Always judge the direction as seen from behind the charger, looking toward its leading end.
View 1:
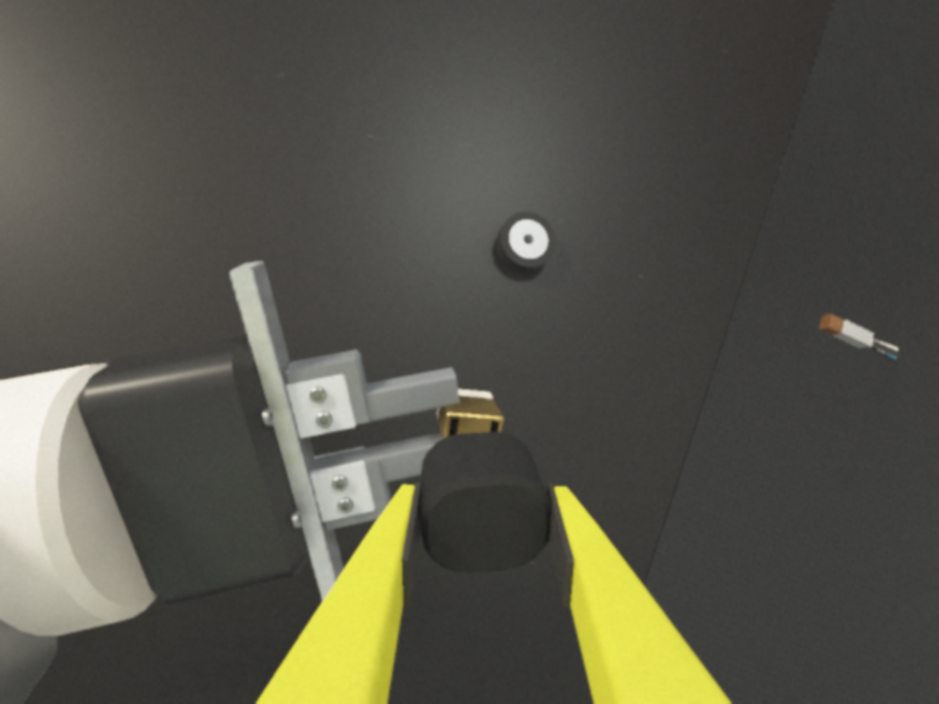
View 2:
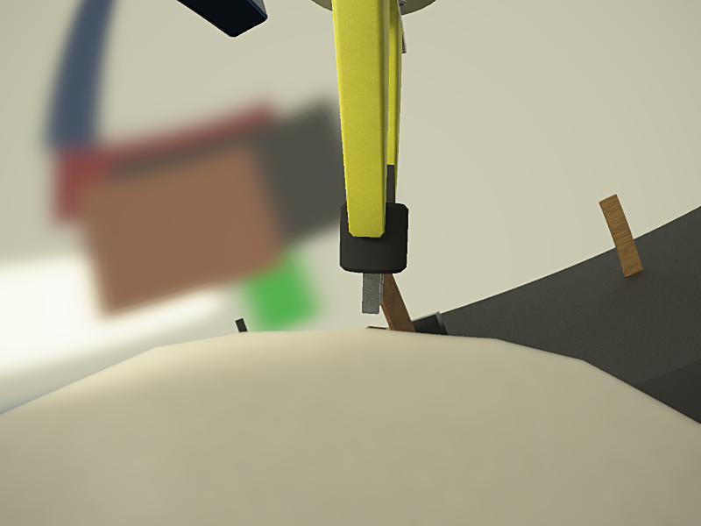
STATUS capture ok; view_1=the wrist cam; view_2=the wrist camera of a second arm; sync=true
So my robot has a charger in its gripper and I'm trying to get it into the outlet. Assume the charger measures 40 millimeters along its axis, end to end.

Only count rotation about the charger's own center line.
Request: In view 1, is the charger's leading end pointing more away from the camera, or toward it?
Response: Away
